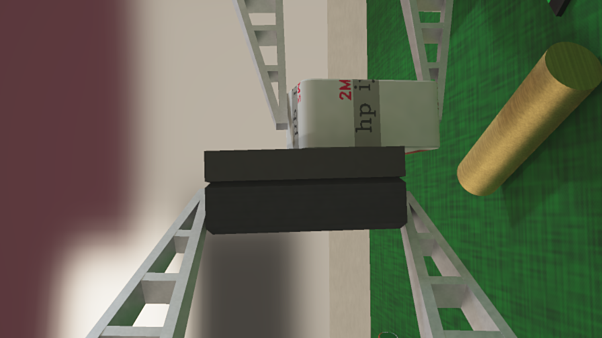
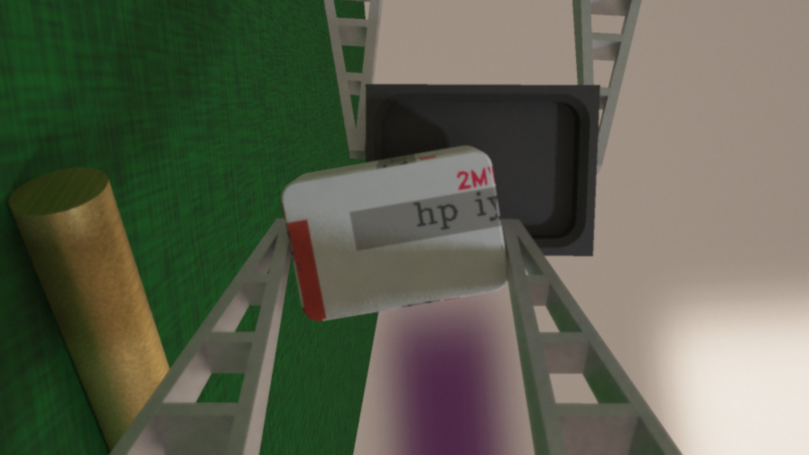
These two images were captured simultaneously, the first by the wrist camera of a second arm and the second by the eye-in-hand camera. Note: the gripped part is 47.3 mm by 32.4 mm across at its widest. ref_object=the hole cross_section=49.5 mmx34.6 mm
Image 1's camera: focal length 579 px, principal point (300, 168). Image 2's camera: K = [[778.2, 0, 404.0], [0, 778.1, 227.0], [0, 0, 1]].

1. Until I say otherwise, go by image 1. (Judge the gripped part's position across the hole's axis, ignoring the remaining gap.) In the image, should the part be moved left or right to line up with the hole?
Left

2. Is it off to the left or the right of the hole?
right

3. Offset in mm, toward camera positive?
-15.0 mm

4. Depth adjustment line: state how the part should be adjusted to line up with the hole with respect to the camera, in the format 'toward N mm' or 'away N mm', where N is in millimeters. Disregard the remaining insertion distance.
toward 15.0 mm
